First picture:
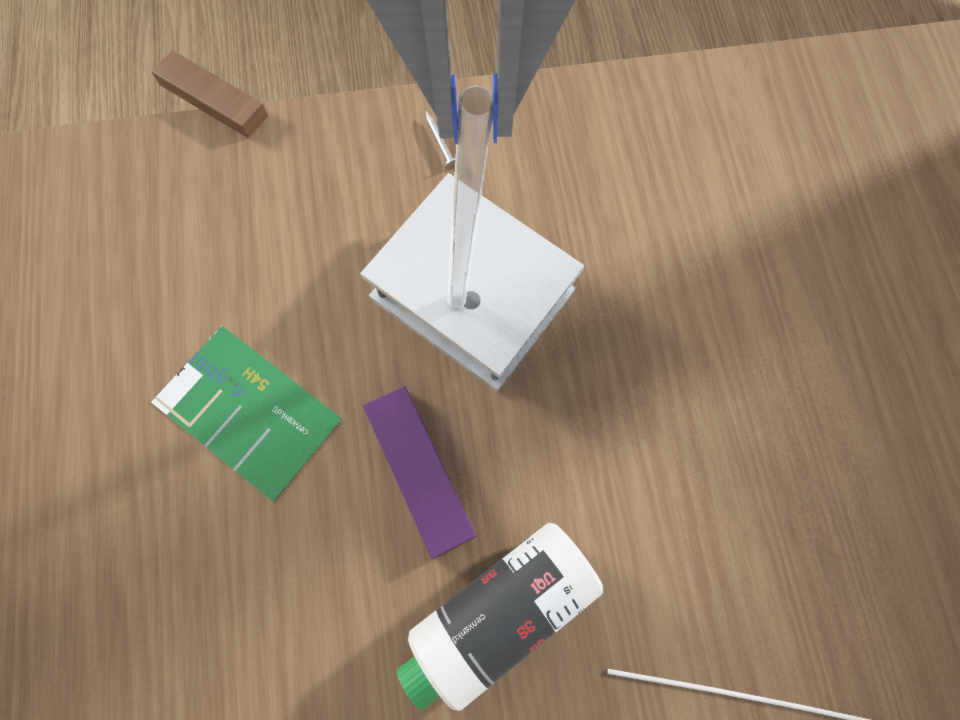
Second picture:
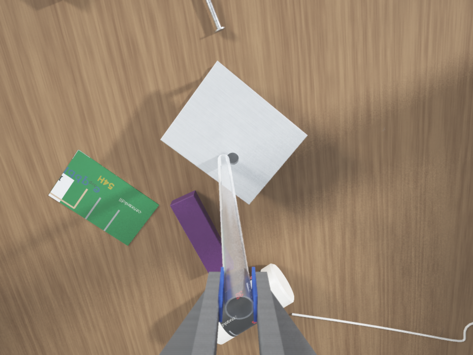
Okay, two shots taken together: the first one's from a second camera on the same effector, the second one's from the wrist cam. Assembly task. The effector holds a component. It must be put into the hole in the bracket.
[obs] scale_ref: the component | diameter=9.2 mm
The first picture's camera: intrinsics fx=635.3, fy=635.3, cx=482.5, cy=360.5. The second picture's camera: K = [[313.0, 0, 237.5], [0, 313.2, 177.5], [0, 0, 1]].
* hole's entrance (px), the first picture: (471, 300)
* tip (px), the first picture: (456, 299)
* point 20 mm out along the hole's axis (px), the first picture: (471, 284)
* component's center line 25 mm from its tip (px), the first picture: (458, 282)
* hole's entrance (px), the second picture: (232, 158)
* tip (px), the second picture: (223, 159)
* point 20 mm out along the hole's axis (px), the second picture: (232, 164)
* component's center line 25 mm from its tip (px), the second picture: (224, 169)
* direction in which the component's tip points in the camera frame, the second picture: [-0.07, -0.34, 0.94]
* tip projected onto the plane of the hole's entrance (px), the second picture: (223, 159)
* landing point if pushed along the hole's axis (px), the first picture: (456, 301)
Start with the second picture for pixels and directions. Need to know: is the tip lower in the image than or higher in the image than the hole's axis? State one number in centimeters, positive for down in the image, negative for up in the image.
+0.03
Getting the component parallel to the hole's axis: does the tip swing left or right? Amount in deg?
3° right
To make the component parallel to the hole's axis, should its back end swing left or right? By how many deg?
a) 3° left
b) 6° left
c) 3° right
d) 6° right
a
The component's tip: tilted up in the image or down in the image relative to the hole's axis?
up
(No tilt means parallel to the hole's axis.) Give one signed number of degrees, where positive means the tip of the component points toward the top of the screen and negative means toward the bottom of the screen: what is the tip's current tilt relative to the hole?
3
